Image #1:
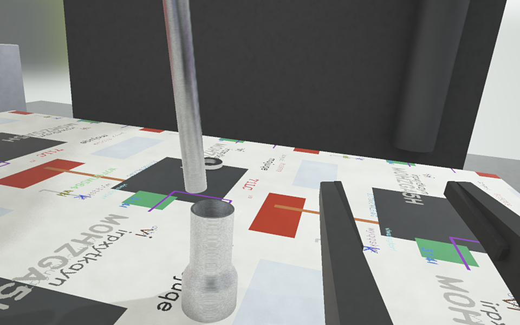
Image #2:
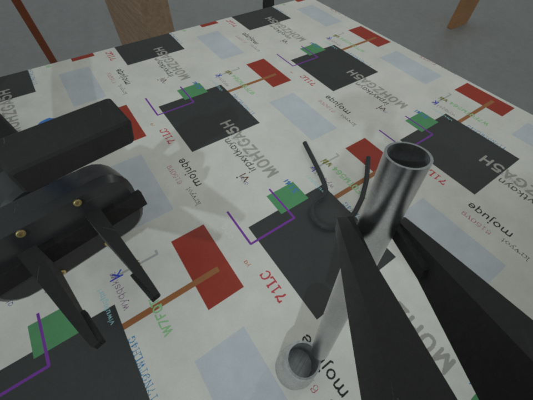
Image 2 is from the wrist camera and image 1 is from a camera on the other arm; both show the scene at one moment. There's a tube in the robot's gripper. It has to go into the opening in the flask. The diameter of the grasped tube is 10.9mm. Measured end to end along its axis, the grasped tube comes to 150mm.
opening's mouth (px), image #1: (212, 208)
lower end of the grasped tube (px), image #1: (196, 188)
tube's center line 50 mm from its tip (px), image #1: (185, 91)
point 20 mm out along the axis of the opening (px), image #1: (214, 171)
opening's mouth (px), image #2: (303, 359)
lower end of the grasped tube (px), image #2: (319, 350)
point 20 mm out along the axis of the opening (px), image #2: (308, 355)
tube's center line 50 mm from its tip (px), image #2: (333, 319)
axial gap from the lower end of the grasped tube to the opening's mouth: 8.7 mm
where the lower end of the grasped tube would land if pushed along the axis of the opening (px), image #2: (317, 352)
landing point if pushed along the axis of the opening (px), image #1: (195, 203)

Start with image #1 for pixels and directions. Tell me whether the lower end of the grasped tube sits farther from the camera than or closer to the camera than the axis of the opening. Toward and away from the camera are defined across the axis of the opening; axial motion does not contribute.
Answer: farther

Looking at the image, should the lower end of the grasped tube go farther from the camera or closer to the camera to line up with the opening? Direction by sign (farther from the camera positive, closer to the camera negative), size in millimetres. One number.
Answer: -5.4

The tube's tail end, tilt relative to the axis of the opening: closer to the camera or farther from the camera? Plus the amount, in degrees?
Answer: closer, 6 degrees

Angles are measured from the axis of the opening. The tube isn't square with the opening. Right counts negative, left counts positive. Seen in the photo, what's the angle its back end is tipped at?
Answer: 6°

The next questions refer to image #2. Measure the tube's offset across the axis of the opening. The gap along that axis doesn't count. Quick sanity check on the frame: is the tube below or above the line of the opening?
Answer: Above

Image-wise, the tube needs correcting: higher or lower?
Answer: Lower
